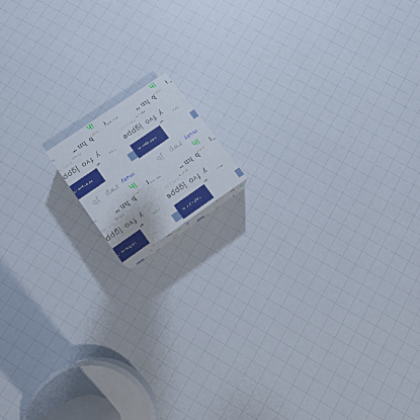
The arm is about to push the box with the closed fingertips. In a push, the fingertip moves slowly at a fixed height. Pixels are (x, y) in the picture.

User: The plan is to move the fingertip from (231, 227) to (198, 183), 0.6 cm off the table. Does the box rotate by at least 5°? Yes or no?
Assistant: Yes
